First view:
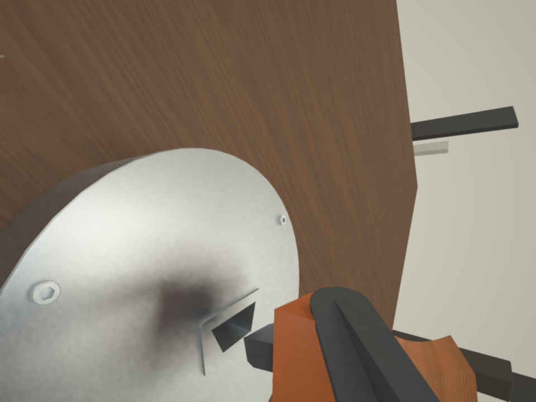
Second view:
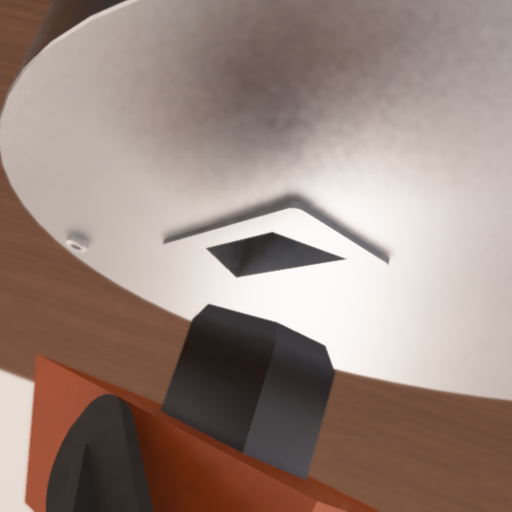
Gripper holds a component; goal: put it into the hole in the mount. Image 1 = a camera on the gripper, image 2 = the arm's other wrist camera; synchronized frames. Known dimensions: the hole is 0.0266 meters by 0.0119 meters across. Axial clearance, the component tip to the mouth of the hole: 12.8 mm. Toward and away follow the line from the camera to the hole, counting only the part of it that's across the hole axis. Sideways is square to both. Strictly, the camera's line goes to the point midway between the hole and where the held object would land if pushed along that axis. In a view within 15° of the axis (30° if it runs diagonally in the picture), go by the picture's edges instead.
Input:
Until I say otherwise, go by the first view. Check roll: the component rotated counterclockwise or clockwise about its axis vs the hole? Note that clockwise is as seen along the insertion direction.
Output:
Clockwise
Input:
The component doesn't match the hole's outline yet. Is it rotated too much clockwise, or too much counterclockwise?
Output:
It's rotated too much clockwise.
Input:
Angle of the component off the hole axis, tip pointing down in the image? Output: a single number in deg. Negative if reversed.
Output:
8
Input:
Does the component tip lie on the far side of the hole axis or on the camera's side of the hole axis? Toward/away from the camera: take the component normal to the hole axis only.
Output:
Camera's side
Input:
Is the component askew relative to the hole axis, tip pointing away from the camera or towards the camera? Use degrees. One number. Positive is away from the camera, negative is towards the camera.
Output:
-7
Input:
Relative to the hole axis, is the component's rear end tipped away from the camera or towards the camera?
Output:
Away
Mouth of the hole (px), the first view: x=236, y=327
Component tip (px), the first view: x=256, y=342
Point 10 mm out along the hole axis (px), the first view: x=255, y=335
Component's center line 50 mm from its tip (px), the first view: x=403, y=373
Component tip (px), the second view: x=255, y=320
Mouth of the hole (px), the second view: x=261, y=255
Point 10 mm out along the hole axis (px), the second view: x=250, y=307
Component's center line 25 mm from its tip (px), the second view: x=206, y=475
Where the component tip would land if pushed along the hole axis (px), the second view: x=269, y=251
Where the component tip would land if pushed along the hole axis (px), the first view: x=232, y=332
